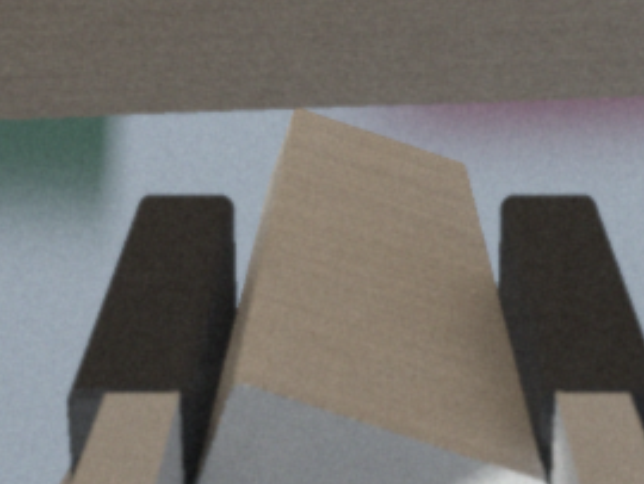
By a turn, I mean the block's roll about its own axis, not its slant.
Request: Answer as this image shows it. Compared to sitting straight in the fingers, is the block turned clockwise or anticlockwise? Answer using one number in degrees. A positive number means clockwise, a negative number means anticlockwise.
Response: +19
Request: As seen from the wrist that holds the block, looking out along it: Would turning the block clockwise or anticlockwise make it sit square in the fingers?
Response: Anticlockwise
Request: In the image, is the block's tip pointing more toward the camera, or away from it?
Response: Away
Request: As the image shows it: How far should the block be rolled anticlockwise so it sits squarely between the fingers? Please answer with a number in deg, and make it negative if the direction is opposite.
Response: +19
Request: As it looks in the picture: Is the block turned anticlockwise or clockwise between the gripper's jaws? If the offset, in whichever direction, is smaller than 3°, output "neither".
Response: Clockwise
